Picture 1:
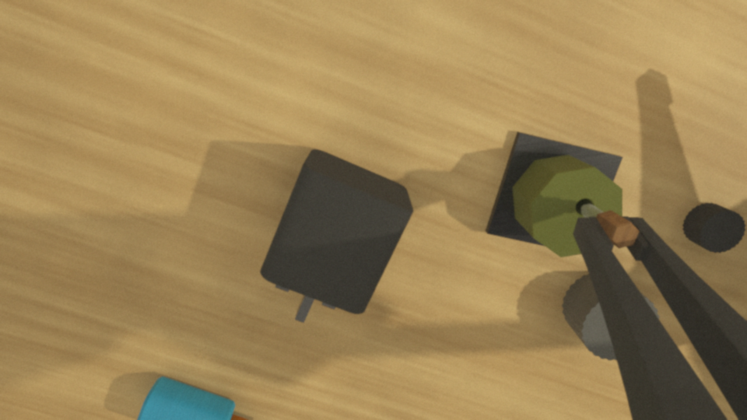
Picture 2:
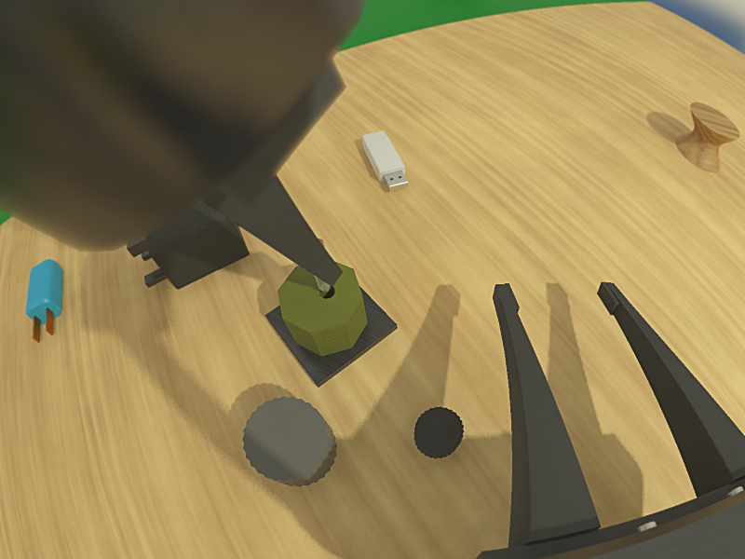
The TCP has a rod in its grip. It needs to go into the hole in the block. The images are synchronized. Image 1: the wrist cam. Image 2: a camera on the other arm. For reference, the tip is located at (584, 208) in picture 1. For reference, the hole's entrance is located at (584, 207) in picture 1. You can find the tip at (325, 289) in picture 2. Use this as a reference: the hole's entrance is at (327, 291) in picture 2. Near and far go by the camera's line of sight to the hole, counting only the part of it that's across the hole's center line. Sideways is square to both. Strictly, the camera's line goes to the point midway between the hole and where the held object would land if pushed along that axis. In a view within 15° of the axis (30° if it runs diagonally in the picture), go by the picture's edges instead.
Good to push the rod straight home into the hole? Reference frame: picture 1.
Yes. It's lined up and straight, so slide it straight in.
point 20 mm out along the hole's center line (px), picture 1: (610, 224)
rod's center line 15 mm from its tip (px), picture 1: (603, 221)
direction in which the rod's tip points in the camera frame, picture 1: [-0.02, -0.31, 0.95]
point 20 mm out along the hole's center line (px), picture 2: (318, 263)
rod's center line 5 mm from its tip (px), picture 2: (323, 282)
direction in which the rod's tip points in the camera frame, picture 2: [0.08, 0.56, 0.82]
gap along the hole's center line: 1.2 mm
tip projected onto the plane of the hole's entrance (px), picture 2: (326, 291)
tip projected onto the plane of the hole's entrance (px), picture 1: (583, 207)

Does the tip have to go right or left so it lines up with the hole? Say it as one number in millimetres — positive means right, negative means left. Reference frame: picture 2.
0.3
